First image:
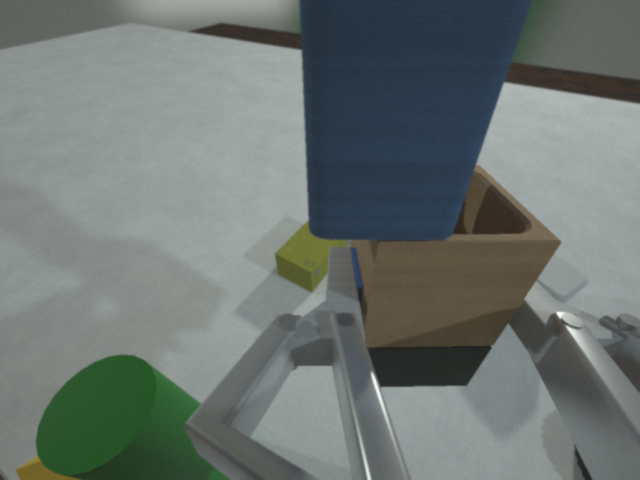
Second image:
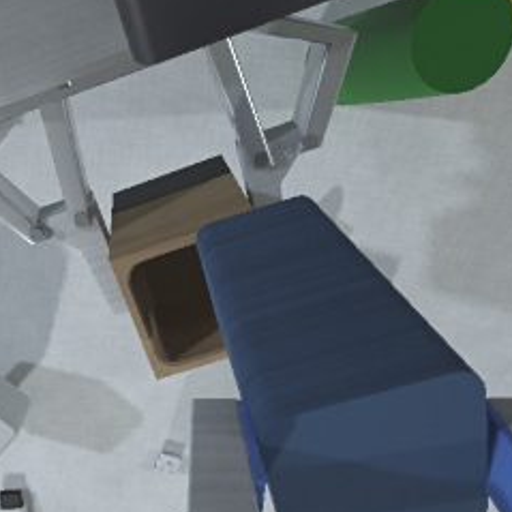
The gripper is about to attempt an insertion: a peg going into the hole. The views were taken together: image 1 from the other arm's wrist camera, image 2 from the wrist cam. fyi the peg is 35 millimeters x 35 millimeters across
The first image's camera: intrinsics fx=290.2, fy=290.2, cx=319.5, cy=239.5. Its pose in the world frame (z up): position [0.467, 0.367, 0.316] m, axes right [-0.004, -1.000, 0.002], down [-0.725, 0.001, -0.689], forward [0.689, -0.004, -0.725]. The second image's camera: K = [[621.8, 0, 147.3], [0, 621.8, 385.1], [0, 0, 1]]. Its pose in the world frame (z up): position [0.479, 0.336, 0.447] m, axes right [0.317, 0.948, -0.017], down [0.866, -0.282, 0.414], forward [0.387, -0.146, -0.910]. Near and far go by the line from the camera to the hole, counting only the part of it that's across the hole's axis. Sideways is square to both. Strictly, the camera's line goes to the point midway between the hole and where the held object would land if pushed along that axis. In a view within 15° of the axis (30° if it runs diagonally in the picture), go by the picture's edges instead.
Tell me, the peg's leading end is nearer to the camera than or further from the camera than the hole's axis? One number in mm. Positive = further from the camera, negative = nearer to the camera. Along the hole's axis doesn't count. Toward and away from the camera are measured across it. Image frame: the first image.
-12.4
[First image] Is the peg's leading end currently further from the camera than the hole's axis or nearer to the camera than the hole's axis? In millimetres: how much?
12.4 mm nearer
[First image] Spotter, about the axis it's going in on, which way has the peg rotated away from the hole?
Clockwise
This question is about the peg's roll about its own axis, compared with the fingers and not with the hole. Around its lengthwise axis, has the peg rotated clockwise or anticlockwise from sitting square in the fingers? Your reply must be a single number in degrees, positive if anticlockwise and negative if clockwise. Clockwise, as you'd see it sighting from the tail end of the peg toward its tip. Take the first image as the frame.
17
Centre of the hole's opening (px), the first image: (439, 195)
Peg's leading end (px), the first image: (373, 201)
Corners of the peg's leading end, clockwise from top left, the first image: (313, 173), (420, 173), (459, 240), (307, 239)
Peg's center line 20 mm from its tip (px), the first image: (382, 128)
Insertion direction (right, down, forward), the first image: [0.00, 0.79, 0.62]
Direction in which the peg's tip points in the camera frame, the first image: [0.01, 0.79, 0.62]
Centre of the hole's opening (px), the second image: (201, 302)
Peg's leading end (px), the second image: (264, 266)
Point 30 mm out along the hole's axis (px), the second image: (213, 349)
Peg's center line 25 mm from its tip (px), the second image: (283, 301)
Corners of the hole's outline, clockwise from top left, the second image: (124, 268), (244, 227), (273, 334), (163, 368)
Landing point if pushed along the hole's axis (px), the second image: (263, 264)
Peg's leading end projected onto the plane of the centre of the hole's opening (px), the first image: (372, 205)
